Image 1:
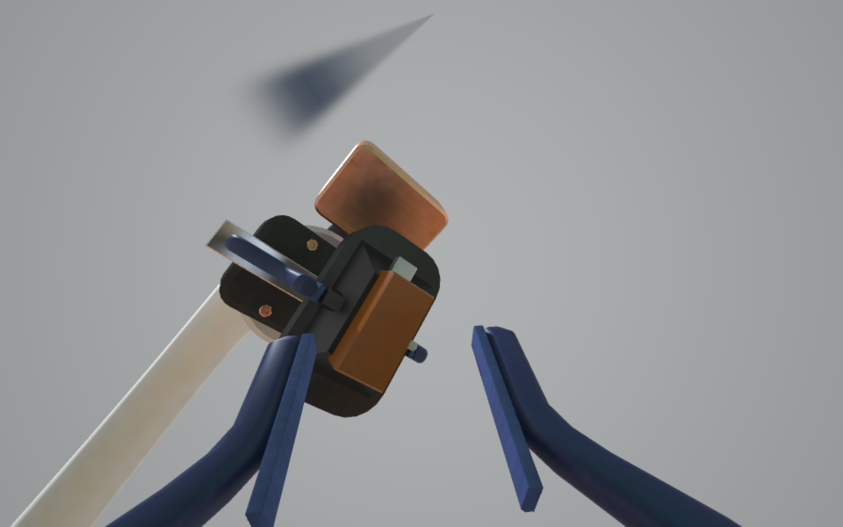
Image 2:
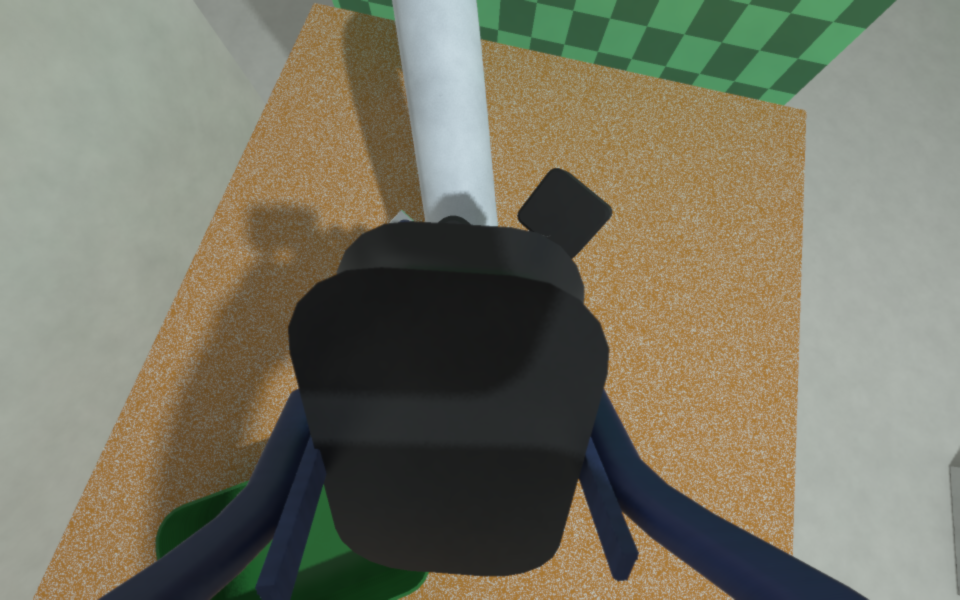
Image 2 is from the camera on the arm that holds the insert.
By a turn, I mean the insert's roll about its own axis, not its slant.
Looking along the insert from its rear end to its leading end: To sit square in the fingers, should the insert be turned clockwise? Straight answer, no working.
No
